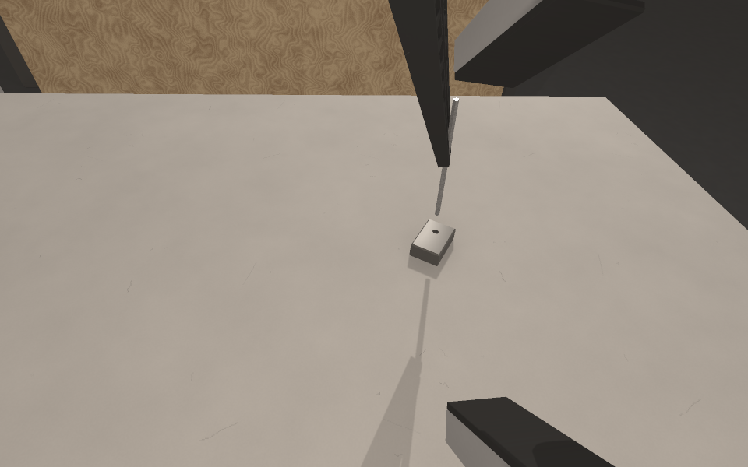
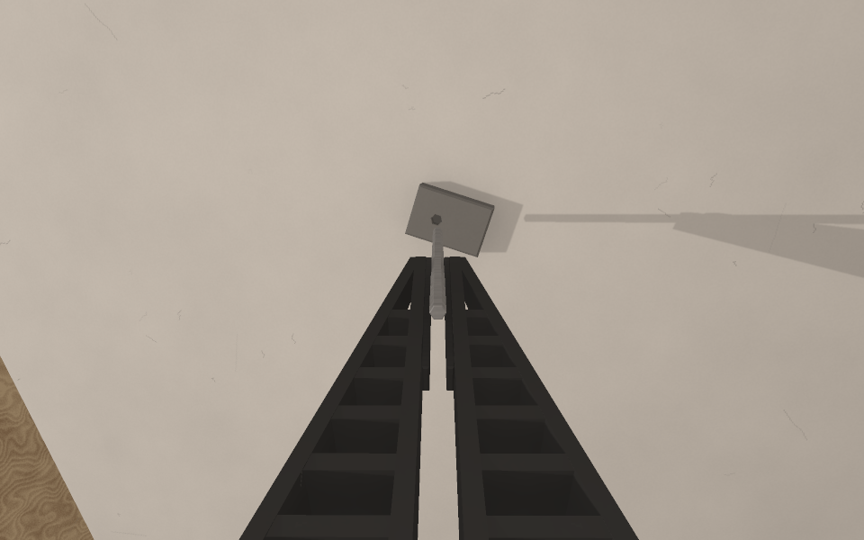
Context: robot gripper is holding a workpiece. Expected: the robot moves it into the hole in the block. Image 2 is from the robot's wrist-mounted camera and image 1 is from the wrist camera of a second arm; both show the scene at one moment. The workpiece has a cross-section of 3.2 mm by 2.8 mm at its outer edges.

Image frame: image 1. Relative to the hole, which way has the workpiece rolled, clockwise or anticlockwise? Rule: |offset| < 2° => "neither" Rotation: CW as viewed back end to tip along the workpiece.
anticlockwise
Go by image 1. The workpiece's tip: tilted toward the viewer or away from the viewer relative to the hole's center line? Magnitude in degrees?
6° away
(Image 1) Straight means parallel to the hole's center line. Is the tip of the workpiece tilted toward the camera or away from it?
away
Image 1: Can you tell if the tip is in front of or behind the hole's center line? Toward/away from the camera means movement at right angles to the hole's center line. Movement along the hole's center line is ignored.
in front
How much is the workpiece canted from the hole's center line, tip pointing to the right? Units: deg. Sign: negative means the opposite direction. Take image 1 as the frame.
1
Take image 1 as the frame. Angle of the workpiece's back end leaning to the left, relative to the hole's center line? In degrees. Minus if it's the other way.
1
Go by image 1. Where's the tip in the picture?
(437, 214)
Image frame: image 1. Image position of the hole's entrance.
(435, 231)
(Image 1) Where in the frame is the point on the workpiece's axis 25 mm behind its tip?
(442, 183)
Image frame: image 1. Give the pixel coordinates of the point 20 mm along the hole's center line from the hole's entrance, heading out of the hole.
(440, 207)
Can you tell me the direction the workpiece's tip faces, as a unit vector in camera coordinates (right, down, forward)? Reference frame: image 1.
[0.01, 0.65, 0.76]
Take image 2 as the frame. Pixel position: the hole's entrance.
(436, 219)
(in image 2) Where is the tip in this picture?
(437, 231)
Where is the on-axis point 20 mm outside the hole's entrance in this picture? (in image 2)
(430, 229)
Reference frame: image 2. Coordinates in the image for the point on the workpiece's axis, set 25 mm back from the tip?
(437, 248)
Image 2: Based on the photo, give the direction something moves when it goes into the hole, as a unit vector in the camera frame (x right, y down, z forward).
[0.12, -0.26, 0.96]
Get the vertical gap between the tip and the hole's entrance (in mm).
16
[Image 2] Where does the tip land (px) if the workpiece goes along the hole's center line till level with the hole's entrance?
(442, 223)
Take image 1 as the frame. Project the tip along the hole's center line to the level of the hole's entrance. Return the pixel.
(433, 233)
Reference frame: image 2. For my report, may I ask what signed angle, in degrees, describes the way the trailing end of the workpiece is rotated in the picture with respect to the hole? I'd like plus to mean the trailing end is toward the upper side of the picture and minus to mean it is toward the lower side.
-2°
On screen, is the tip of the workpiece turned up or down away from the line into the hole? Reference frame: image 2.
up
